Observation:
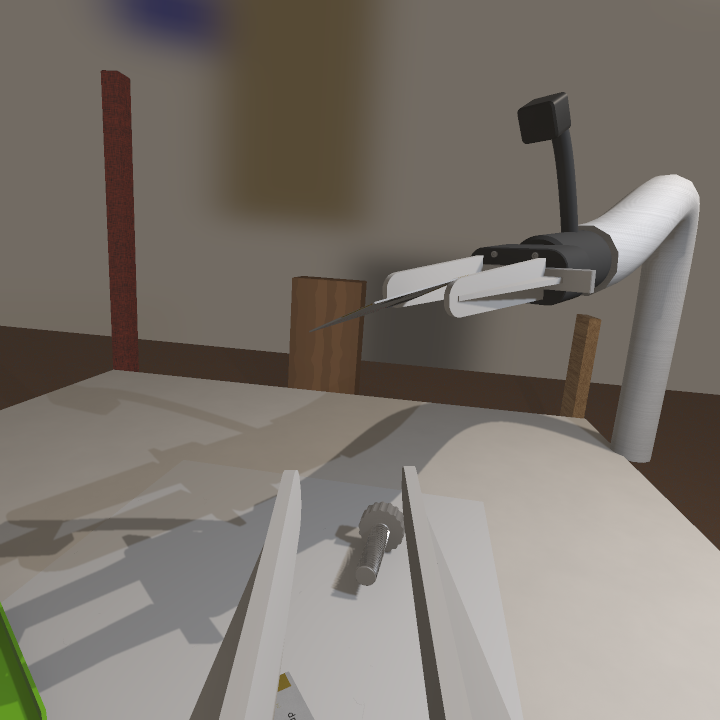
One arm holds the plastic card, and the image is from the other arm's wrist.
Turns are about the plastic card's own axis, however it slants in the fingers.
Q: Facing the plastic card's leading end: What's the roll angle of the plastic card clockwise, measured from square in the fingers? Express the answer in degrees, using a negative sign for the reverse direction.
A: -23
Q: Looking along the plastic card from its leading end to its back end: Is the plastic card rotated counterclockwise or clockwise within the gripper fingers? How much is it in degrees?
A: counterclockwise, 23 degrees
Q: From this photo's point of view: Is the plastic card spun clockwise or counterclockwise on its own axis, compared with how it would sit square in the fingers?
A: counterclockwise
